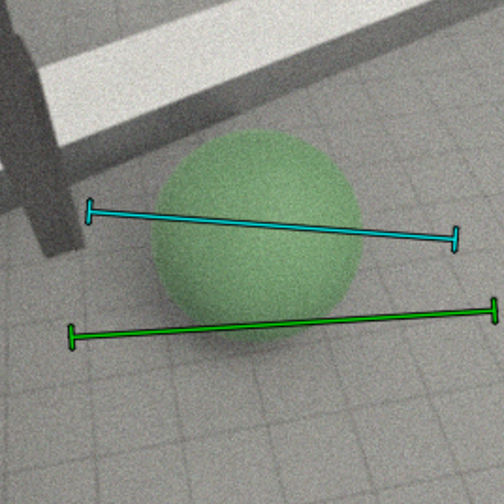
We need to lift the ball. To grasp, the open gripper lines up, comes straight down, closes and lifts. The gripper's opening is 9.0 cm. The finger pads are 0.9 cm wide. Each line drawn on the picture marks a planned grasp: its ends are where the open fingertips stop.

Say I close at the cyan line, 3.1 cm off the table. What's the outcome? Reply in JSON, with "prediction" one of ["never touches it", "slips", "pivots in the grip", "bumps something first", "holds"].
{"prediction": "holds"}
